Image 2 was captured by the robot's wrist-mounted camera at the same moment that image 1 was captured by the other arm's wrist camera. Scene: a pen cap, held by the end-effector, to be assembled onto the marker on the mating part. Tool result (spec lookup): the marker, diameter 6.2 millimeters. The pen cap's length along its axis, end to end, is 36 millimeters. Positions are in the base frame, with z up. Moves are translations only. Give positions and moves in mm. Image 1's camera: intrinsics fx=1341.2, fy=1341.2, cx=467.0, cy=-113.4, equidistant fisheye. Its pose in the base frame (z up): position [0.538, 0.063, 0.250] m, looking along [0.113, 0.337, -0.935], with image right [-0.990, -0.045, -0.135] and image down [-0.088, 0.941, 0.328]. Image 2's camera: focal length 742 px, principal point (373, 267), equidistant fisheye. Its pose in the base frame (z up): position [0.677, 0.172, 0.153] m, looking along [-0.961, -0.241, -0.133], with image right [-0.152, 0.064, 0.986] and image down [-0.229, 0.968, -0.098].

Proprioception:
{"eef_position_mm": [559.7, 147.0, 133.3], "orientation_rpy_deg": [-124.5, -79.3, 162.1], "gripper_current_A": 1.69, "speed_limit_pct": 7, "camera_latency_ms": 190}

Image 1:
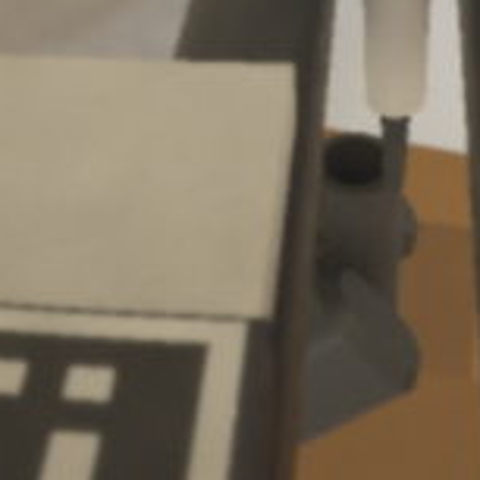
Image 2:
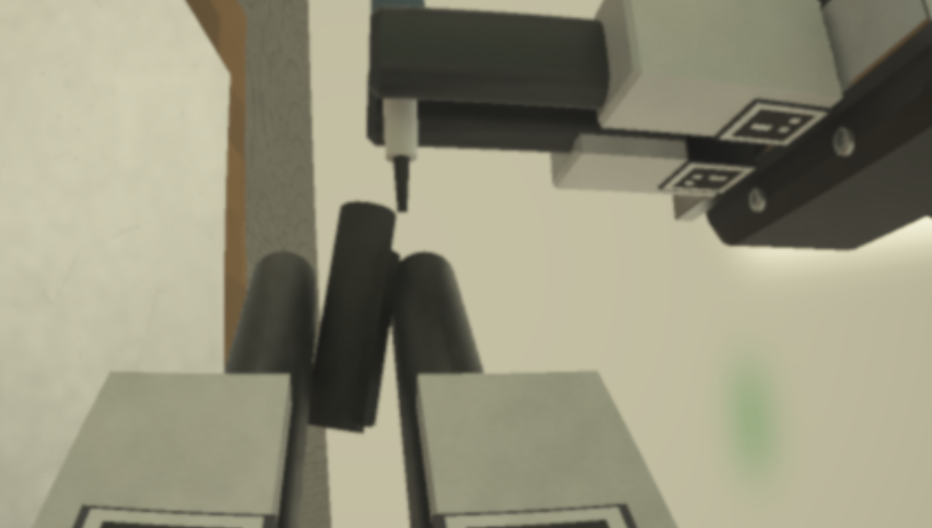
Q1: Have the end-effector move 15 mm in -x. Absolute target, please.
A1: [544.7, 147.0, 133.3]

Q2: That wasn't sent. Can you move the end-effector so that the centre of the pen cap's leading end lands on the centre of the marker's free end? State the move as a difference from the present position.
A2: [-5.0, -0.9, 5.1]
